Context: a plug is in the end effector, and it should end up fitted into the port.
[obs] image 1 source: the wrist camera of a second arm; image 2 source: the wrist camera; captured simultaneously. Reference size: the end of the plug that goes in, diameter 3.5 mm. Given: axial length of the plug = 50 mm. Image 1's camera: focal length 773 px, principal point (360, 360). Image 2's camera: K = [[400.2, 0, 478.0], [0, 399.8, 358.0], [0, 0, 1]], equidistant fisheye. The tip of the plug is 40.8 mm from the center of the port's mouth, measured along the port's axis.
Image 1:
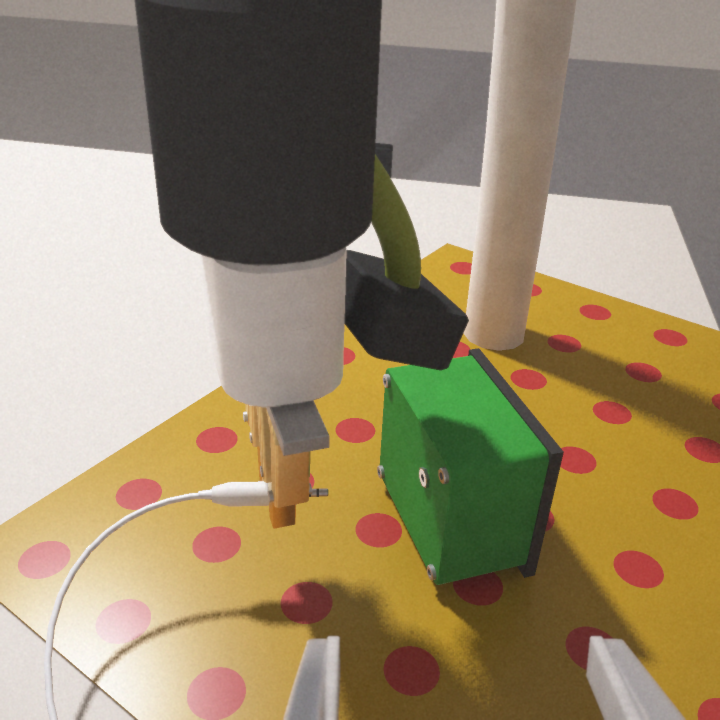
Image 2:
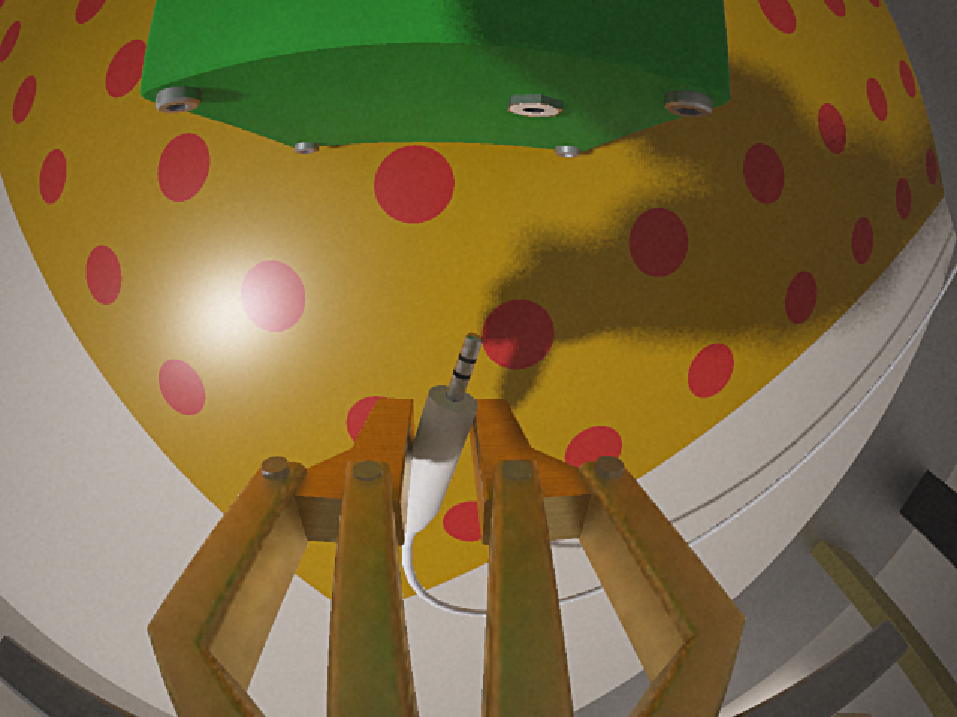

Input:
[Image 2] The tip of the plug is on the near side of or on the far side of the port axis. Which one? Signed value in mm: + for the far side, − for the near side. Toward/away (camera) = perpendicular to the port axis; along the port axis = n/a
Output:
4

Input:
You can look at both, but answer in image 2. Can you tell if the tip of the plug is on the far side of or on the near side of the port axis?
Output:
far side

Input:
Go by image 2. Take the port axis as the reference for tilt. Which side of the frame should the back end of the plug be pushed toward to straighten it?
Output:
Right

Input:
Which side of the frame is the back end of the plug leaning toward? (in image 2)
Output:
Left

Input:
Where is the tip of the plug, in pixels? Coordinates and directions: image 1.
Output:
(328, 492)

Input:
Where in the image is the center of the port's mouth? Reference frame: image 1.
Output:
(422, 477)

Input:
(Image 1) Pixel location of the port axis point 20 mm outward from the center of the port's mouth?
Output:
(379, 486)

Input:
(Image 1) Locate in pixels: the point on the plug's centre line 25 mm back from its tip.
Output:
(271, 493)

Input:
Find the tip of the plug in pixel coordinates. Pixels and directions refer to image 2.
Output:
(475, 335)

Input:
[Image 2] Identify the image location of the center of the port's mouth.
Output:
(534, 109)

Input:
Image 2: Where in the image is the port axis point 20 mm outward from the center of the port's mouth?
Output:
(528, 226)

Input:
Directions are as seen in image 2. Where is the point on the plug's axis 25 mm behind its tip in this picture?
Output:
(438, 442)

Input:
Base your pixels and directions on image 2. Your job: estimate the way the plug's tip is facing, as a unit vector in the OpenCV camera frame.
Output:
[0.31, -0.89, -0.34]

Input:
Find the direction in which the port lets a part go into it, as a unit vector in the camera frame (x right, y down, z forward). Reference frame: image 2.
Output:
[0.04, -0.93, -0.35]

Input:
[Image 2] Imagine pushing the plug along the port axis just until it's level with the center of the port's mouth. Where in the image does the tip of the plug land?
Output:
(483, 113)

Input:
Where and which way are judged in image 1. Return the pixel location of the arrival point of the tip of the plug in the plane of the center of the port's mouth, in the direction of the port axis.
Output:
(415, 475)

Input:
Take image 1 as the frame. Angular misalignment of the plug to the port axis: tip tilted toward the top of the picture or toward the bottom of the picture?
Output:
down

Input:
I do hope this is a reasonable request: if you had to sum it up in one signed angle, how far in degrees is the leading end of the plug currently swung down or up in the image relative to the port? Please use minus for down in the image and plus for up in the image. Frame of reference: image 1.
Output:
-10°

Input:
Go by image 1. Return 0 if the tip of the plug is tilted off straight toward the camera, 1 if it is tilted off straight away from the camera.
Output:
0

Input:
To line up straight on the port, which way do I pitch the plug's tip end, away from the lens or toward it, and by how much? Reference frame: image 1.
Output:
Away from the lens, 13°

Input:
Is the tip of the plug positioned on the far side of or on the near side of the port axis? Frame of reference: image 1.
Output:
far side
